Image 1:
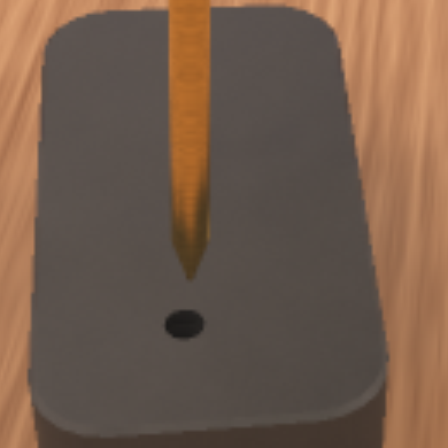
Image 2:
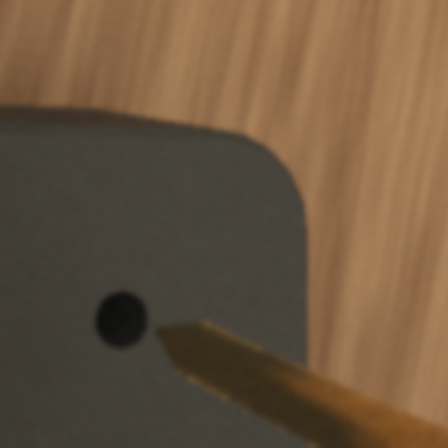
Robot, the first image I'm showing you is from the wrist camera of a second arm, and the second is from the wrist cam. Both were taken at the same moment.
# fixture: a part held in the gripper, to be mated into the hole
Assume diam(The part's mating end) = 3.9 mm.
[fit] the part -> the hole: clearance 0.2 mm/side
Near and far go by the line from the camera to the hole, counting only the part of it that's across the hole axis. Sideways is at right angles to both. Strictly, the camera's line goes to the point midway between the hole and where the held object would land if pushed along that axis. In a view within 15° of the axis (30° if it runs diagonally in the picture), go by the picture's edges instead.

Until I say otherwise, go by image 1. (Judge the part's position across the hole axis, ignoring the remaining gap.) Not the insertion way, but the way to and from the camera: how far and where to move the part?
0.7 mm farther from the camera
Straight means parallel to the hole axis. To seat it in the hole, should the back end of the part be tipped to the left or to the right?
left
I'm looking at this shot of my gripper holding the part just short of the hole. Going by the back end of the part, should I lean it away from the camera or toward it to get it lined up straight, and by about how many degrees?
Toward the camera, 2°
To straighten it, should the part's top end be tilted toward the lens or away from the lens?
Toward the lens, 2 degrees.
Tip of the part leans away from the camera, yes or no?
No
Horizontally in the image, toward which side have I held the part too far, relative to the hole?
The right.
